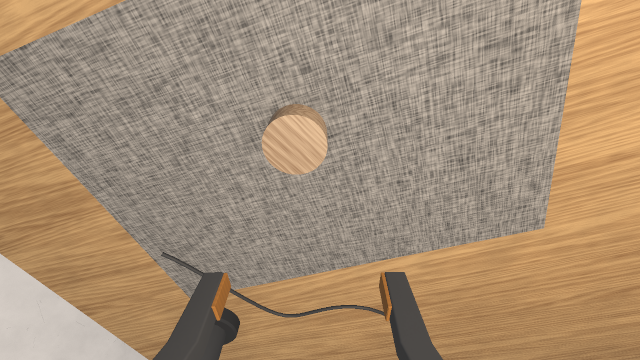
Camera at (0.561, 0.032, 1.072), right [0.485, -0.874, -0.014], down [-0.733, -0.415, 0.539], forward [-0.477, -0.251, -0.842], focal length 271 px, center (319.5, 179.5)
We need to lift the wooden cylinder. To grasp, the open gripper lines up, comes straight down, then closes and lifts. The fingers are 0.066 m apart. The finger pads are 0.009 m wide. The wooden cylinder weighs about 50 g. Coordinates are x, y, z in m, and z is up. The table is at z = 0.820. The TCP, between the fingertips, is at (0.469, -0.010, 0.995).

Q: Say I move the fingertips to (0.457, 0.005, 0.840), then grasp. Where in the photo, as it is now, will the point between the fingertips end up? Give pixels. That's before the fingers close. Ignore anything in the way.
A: (294, 138)

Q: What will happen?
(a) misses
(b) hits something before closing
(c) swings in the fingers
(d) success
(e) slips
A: d
